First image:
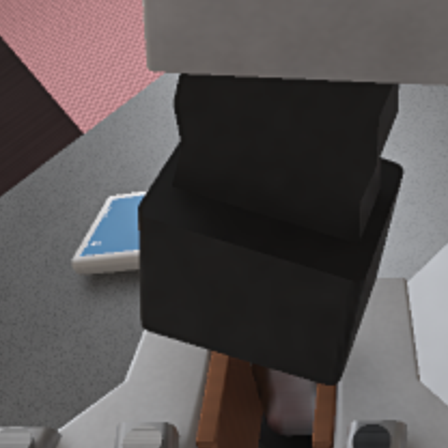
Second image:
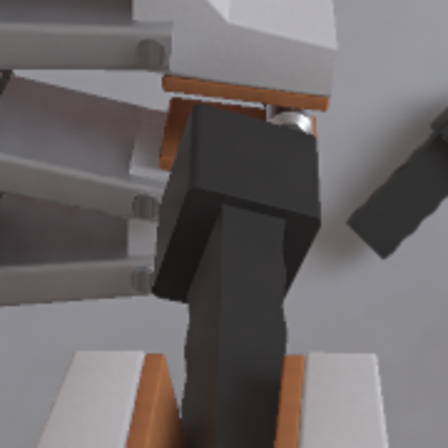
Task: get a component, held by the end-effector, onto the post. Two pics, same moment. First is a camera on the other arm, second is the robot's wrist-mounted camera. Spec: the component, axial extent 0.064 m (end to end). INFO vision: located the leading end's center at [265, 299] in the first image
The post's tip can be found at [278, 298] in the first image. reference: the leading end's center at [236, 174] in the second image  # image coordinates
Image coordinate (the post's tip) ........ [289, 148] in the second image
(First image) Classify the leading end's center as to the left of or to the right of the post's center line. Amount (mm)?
left, 1.6 mm

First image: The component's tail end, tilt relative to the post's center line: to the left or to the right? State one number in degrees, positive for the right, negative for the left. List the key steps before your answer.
Leading end at [265, 299]
20 mm back along its center line: [281, 172]
If it were straight, that would be at [235, 172]
The difference has a component of 44.7 px to the right
At about 10.03 px/mm, that's 44.7 / 10.03 = 4.5 mm
Its tail end leans asin(4.5 / 20) = 13° that way, so its leading end points to the left
Answer: 13

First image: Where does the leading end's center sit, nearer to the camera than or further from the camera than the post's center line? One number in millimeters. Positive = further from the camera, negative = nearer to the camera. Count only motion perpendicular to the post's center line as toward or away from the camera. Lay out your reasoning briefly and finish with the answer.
The first image: leading end at [265, 299], post at [278, 298]
The second image: leading end at [236, 174], post at [289, 148]
Let g be the gap along the axis, d the offset away from the first image's camera, and s the offset to the right in the first image
s ≈ -1.6 mm
In the first image it looks 0.1 mm out along the axis: 0.66 g + 0.76 d + 0.01 s = 0.1
In the second image it looks -8.2 mm across the axis (right is positive): 0.99 d + 0.14 s = -8.2
Solving: g = 9.5 mm, d = -8.1 mm
Answer: -8.1

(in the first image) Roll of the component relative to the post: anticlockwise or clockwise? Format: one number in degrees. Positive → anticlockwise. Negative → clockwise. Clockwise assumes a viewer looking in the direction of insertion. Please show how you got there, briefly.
Across its leading end, its midline runs from [170, 270] to [359, 328]
Matched to the post, that would run from [163, 289] to [362, 309]
So it's rolled about 15° clockwise
Answer: -15
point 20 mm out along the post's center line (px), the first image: [254, 185]
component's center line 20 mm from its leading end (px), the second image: [234, 269]
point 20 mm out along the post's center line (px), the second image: [291, 211]
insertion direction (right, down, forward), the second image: [-0.11, -0.63, 0.77]
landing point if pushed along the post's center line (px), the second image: [237, 145]
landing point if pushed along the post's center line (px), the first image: [276, 348]

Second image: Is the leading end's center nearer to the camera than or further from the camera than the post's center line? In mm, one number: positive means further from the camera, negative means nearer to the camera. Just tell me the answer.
-0.1
